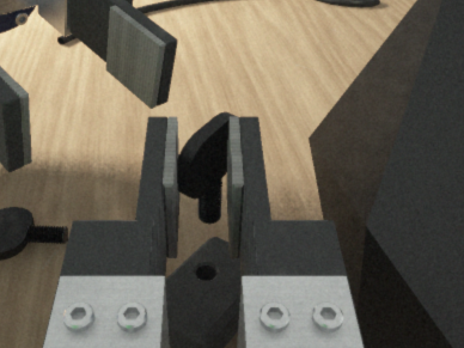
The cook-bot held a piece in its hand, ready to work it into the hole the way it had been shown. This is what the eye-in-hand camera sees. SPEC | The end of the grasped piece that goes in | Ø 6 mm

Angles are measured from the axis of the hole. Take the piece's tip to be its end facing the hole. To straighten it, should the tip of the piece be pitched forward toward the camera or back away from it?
The tip should be pitched forward toward the camera.

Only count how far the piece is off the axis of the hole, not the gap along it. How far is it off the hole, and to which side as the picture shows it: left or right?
0.7 mm to the right

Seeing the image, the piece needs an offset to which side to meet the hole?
The left

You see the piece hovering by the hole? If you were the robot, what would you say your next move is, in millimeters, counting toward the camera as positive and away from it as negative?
-7.4 mm

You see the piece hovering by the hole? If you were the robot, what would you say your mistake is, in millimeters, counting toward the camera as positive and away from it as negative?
+7.4 mm
